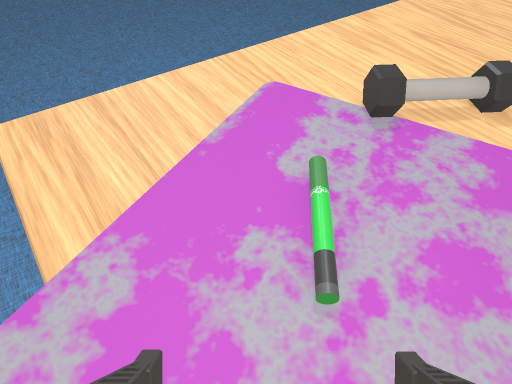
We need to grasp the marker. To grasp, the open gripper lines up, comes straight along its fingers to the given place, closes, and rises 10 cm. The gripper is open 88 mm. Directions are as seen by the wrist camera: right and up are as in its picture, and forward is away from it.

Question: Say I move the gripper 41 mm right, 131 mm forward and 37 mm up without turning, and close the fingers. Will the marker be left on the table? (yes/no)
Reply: yes
